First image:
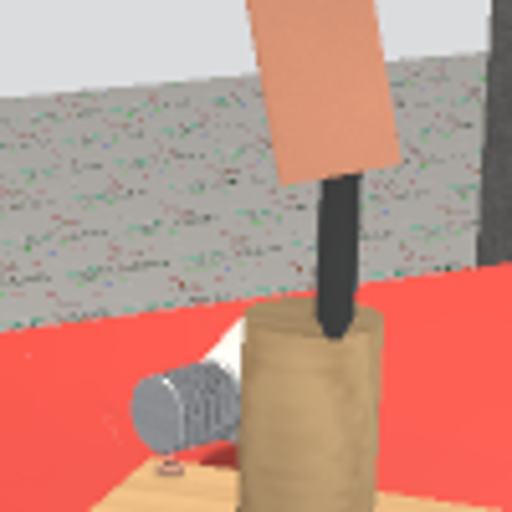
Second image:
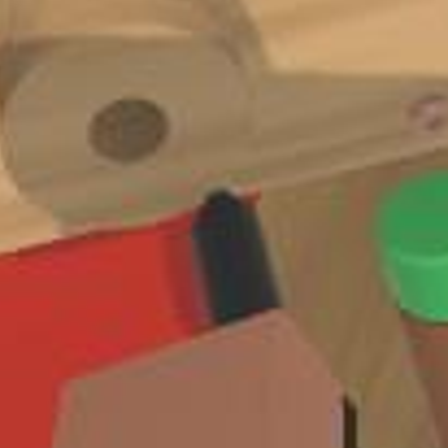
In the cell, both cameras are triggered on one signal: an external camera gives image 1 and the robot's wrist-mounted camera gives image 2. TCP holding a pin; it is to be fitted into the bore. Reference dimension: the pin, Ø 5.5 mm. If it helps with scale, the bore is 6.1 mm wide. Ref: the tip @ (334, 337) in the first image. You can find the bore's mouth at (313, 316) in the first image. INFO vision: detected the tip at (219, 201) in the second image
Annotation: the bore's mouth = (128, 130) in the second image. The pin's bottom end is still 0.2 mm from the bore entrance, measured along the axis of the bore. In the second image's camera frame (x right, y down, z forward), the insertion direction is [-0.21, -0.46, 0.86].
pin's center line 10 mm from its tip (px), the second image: (240, 291)
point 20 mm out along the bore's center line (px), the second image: (161, 321)
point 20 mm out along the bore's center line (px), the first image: (318, 175)
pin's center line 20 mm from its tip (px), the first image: (340, 192)
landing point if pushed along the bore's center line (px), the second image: (218, 199)
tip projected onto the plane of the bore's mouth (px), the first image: (334, 339)
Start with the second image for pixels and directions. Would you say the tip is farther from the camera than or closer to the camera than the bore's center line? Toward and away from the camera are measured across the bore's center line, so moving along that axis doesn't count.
farther
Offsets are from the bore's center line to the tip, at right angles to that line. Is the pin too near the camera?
No
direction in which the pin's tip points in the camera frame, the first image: [0.01, 0.96, 0.29]
